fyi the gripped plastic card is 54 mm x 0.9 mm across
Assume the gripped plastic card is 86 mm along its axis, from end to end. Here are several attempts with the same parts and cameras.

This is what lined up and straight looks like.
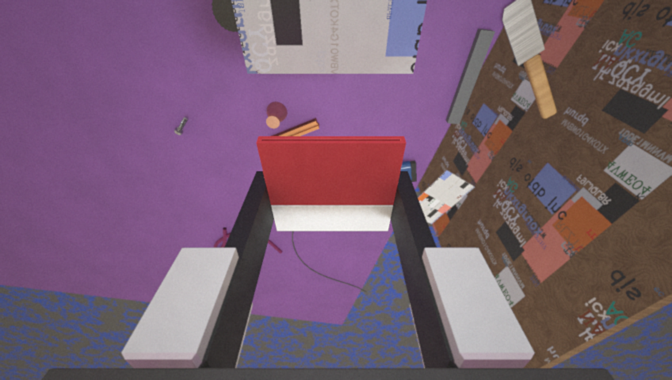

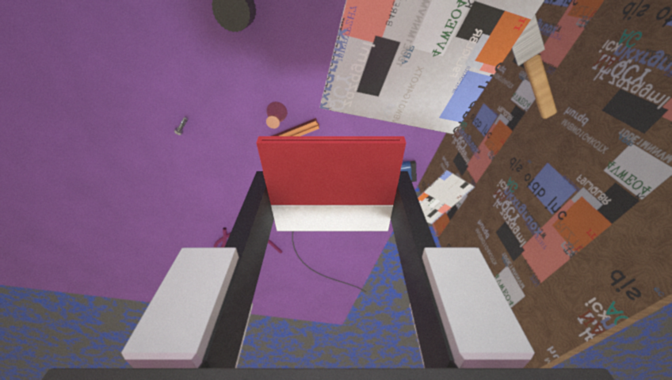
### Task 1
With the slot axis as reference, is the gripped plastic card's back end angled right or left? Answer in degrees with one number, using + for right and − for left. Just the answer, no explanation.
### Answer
15.0

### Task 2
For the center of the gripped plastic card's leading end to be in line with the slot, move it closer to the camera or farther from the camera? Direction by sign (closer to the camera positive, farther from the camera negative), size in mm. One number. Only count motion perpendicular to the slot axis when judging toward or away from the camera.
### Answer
2.5
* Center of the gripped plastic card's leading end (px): [390, 121]
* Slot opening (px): [331, 139]
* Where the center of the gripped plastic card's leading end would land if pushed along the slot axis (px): [387, 139]

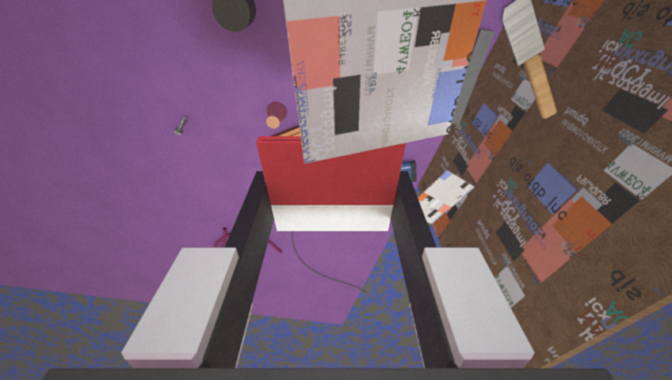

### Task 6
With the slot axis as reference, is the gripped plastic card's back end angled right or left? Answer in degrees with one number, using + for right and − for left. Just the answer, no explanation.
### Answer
-1.4

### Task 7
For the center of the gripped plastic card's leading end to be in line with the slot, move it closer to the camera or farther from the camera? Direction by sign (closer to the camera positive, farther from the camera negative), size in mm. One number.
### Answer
-10.3
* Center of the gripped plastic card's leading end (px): [379, 147]
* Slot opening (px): [331, 139]
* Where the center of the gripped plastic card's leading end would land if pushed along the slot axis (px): [378, 158]

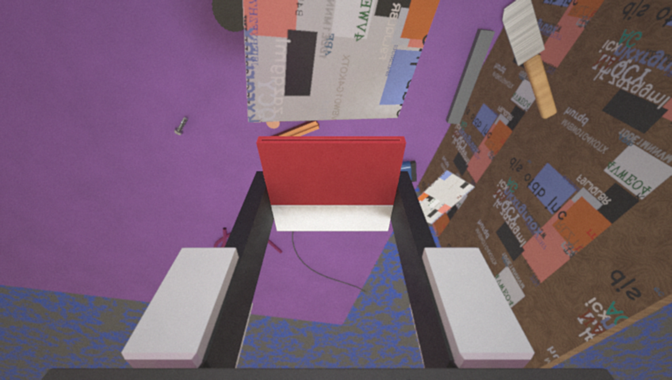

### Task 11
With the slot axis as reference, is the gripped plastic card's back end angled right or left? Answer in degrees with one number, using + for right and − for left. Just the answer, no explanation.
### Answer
9.9

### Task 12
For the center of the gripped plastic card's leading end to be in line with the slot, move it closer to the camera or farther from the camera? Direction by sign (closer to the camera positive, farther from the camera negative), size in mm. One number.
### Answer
-7.0
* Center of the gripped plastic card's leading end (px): [330, 119]
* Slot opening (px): [331, 139]
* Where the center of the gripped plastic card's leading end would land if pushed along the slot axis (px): [330, 150]

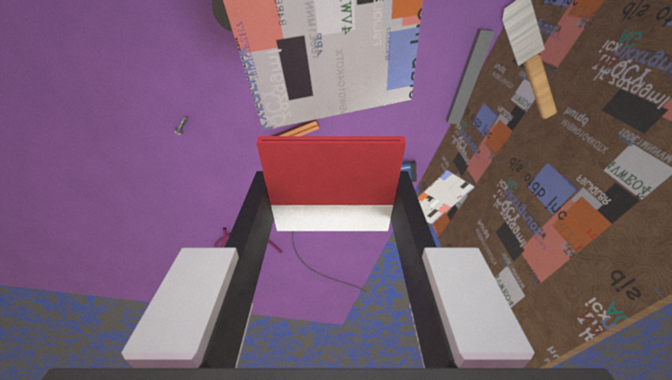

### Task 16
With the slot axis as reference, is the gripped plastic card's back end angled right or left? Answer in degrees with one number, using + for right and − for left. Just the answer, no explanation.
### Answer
-4.6

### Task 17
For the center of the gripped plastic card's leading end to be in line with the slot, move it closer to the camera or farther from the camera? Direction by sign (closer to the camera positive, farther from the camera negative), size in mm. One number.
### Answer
-2.9
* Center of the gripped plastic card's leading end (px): [339, 114]
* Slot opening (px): [331, 139]
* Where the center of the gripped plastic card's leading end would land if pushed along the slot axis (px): [339, 144]

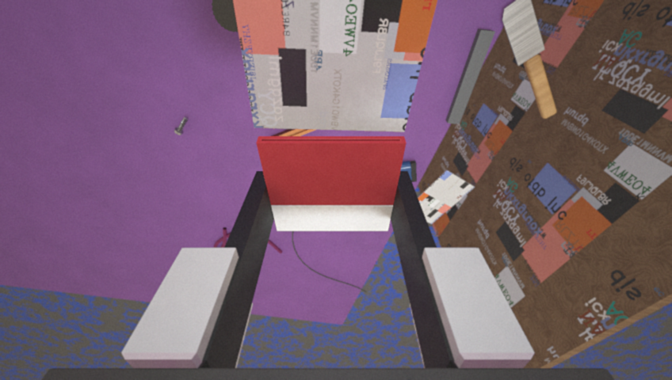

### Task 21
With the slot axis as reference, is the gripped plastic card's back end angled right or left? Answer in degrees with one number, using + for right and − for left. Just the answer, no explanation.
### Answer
3.1

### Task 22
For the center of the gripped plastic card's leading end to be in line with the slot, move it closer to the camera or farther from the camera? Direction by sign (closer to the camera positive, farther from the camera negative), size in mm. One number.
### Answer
-4.9
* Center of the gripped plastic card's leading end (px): [330, 129]
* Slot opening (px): [331, 139]
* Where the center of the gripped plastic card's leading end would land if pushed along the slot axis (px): [330, 147]
